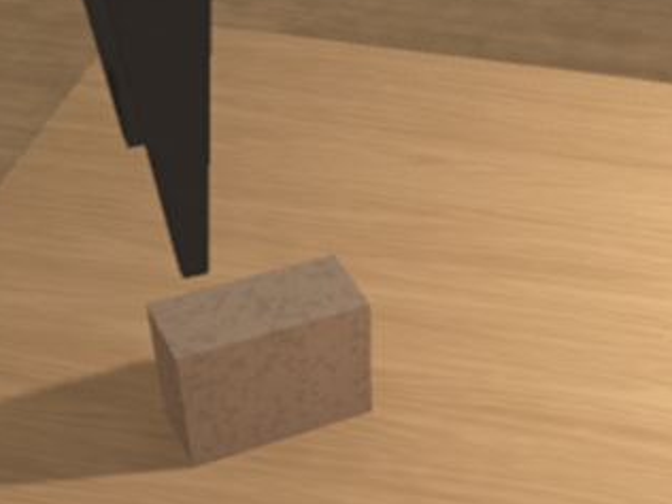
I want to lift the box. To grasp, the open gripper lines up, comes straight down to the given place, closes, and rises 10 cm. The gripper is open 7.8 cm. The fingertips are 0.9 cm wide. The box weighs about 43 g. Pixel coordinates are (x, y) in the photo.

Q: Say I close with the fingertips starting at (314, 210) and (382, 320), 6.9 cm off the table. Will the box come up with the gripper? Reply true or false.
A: false
